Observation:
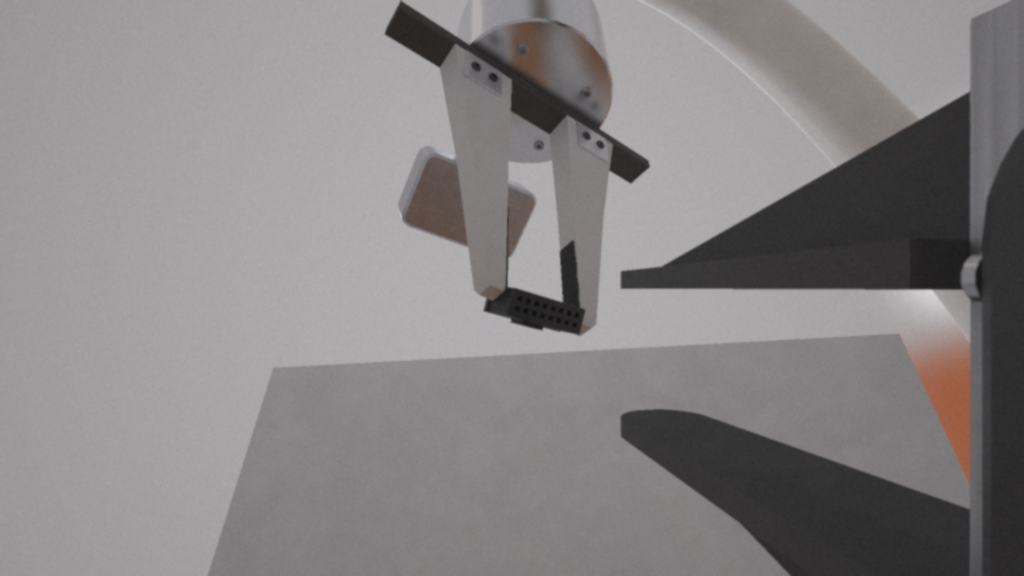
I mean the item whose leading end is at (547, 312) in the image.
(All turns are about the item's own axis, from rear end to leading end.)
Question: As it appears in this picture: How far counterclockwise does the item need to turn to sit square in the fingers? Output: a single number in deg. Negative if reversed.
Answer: -6
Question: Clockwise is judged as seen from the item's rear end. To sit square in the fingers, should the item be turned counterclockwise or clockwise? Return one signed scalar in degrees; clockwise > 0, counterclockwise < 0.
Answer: -6
